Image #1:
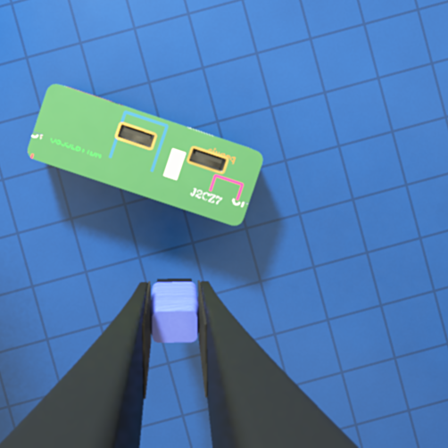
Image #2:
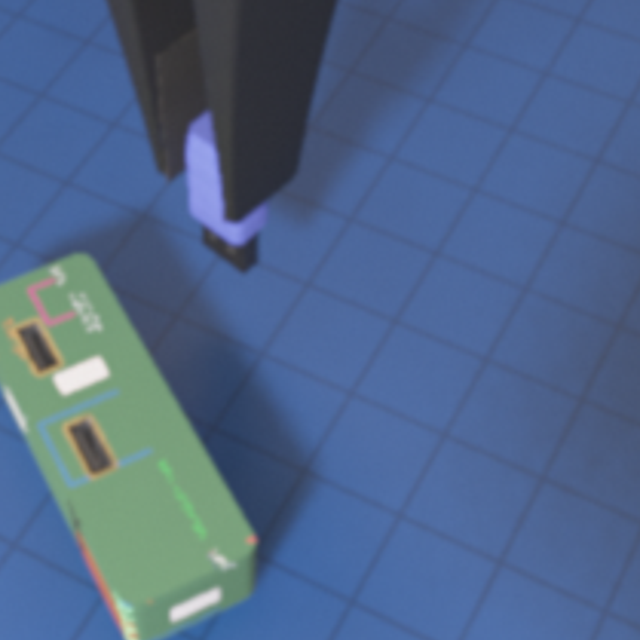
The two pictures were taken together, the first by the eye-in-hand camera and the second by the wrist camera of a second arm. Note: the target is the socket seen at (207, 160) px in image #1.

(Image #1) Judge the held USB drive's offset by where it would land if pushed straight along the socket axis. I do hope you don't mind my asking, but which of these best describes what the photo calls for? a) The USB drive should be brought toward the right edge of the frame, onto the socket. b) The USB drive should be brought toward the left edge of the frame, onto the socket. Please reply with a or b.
a

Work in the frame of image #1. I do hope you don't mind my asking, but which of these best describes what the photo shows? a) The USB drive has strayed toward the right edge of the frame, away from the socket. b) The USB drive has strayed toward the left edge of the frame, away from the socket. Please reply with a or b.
b

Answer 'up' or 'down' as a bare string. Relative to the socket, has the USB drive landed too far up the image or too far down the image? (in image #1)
down

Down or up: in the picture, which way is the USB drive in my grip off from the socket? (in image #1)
down

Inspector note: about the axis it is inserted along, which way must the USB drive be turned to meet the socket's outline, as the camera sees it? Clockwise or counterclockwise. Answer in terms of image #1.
clockwise

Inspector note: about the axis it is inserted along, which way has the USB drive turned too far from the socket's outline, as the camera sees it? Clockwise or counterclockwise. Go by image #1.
counterclockwise

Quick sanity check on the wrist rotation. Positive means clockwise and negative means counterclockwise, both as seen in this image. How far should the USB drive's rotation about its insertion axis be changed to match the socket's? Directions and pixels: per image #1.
19°
